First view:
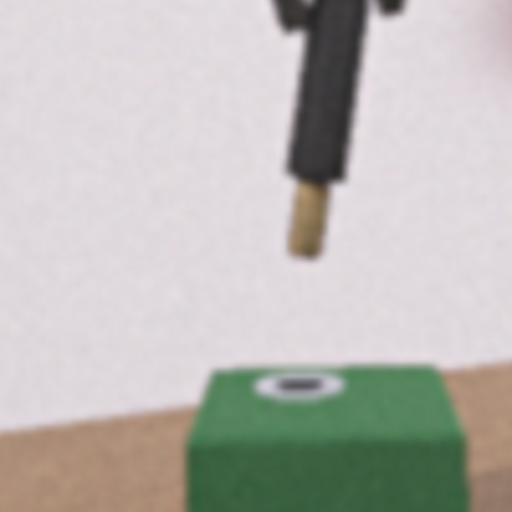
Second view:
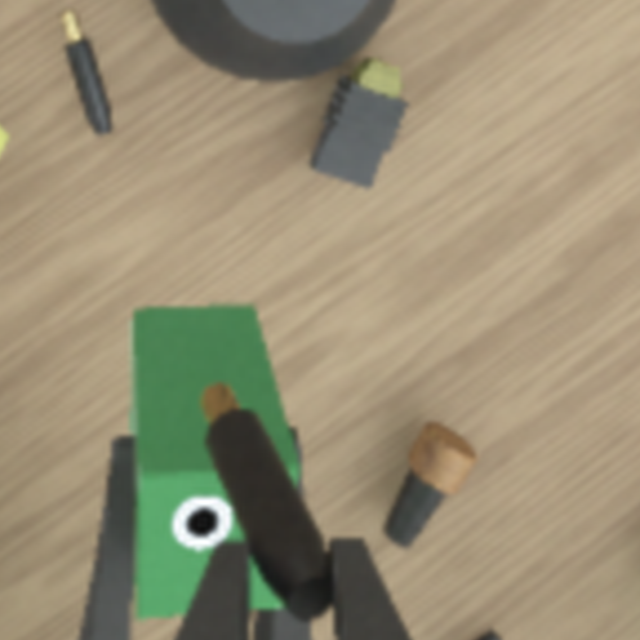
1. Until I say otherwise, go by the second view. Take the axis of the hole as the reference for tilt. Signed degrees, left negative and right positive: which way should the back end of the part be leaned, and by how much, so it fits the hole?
-9.4°
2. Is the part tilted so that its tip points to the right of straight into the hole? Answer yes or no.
no
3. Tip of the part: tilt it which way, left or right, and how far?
9.4° to the right
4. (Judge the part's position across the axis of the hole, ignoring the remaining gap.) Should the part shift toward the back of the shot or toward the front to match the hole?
Toward the back
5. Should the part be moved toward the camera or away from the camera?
away from the camera
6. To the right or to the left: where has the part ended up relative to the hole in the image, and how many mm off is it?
To the right, 5.2 mm
